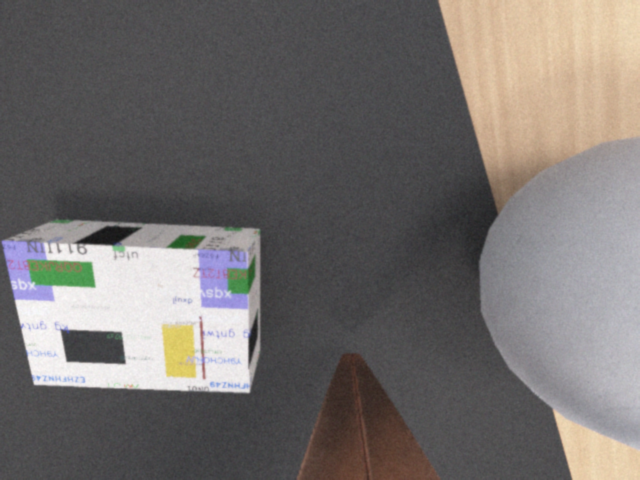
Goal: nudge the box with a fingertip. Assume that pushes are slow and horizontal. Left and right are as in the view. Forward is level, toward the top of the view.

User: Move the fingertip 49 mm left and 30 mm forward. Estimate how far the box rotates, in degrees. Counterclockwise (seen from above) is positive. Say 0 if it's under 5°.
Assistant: 20
